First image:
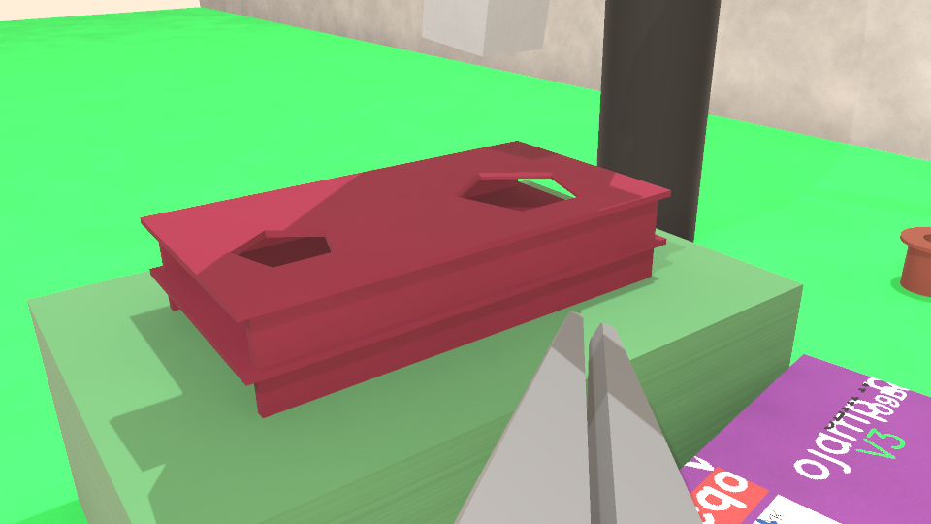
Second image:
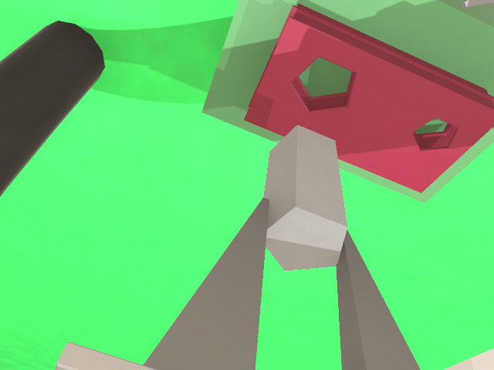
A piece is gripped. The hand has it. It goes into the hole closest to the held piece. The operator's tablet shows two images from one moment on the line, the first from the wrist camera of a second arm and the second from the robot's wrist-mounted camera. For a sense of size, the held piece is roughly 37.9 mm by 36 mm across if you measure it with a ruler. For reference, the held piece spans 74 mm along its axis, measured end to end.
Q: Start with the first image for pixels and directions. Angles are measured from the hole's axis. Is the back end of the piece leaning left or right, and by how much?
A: Right, 6°

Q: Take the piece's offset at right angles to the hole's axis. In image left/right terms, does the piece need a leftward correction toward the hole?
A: No

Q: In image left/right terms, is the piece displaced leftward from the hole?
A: Yes

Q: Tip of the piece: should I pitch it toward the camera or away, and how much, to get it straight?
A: Toward, 8°

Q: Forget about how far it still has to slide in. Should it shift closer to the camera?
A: Yes

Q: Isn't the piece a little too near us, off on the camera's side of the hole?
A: No

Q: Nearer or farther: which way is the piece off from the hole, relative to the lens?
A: Farther
